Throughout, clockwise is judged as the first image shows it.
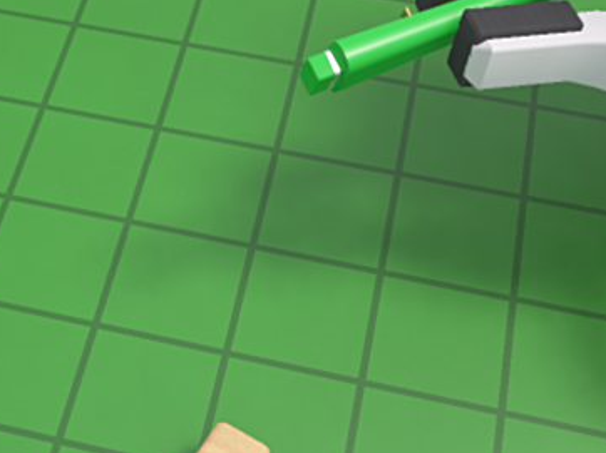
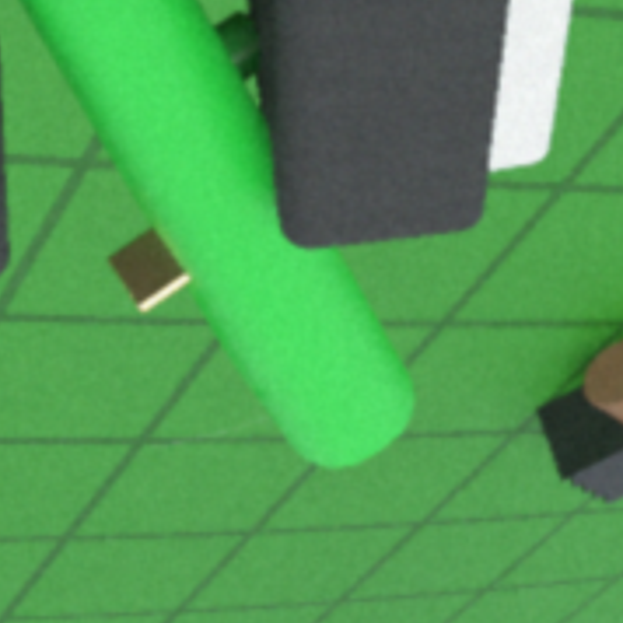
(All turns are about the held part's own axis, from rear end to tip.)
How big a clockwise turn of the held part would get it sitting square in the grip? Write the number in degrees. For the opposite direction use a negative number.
-25

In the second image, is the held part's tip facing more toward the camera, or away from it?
away

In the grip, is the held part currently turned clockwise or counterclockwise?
clockwise
